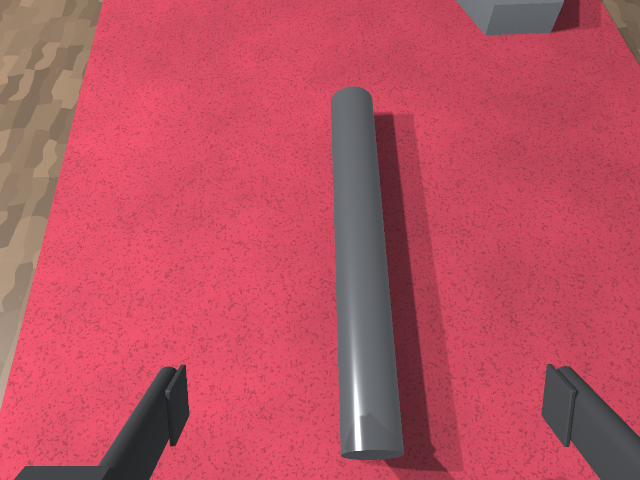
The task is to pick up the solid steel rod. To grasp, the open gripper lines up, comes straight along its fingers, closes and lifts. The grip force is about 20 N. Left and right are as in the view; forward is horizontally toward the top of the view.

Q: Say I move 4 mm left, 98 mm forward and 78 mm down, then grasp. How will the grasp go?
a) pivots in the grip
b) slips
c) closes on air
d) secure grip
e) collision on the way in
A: d

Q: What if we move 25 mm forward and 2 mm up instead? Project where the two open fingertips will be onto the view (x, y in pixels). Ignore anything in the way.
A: (197, 304) and (527, 303)

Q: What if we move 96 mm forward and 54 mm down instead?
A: (242, 213) and (453, 212)

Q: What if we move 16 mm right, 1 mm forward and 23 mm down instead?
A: (254, 407) and (566, 407)

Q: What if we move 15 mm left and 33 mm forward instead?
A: (154, 280) and (470, 280)
